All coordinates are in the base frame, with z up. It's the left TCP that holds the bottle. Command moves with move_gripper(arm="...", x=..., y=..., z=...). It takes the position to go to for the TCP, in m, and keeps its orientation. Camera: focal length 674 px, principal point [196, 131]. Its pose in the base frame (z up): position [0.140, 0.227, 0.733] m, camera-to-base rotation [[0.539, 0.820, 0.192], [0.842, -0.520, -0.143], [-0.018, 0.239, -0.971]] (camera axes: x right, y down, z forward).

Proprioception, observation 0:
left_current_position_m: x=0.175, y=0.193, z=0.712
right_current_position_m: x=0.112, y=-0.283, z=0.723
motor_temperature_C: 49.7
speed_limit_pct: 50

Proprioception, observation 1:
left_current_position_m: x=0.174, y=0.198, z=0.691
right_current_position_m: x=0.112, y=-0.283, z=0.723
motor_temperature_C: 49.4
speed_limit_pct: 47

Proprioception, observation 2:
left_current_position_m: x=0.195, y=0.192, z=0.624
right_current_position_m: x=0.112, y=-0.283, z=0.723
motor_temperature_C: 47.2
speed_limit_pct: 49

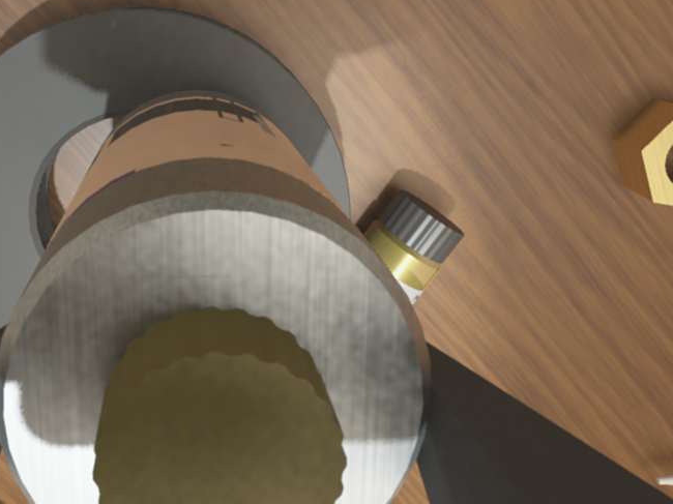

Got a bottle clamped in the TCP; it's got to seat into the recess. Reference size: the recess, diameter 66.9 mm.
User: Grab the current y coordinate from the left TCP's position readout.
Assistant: 0.192
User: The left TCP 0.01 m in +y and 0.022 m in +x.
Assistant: move_gripper(arm="left", x=0.217, y=0.202, z=0.624)
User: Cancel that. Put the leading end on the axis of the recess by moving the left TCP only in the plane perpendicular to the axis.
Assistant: move_gripper(arm="left", x=0.196, y=0.170, z=0.624)
